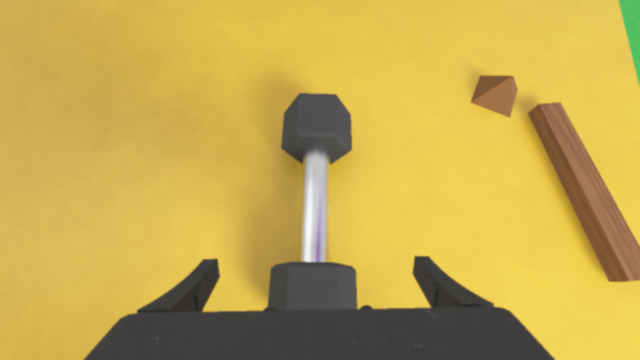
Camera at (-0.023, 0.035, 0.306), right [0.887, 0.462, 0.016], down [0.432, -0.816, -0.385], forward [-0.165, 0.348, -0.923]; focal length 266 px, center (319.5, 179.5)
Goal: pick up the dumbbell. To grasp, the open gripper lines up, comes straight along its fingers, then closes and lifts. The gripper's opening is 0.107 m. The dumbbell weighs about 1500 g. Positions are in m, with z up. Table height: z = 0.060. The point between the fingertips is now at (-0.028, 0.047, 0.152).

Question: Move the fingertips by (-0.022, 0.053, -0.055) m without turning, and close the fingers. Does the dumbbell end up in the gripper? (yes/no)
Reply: no
